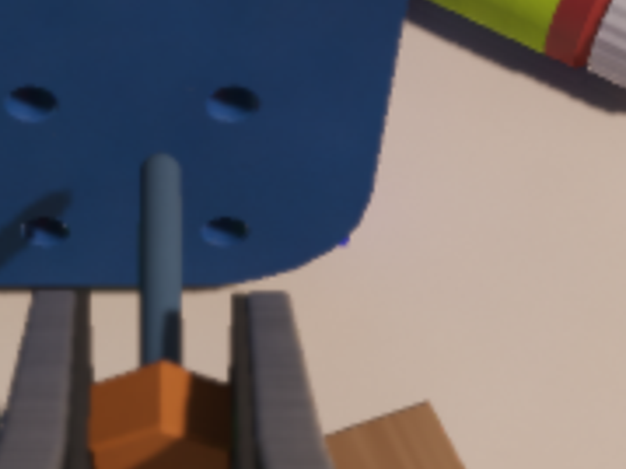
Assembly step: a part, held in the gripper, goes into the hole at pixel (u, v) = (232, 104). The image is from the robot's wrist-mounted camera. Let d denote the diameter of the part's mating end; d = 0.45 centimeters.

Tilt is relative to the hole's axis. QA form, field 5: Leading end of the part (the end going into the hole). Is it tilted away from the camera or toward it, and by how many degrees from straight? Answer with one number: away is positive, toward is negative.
3.5°

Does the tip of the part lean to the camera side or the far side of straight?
It leans to the far side, by 3.5°.

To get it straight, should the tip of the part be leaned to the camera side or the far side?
Lean it 3.5° to the camera side.

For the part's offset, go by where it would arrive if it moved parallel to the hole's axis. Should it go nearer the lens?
Yes

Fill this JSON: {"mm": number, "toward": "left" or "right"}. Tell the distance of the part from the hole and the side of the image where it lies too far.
{"mm": 8, "toward": "left"}

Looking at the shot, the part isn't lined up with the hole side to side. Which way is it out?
Left

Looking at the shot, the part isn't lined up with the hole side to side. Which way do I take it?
Right
